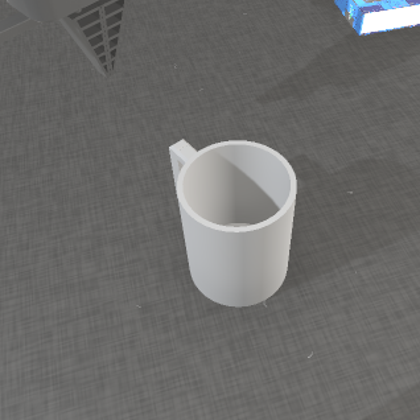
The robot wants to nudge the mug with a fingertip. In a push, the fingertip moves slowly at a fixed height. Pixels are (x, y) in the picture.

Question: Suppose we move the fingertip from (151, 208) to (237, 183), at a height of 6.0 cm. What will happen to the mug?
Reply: It slides, and turns clockwise by about 45° (seen from above).
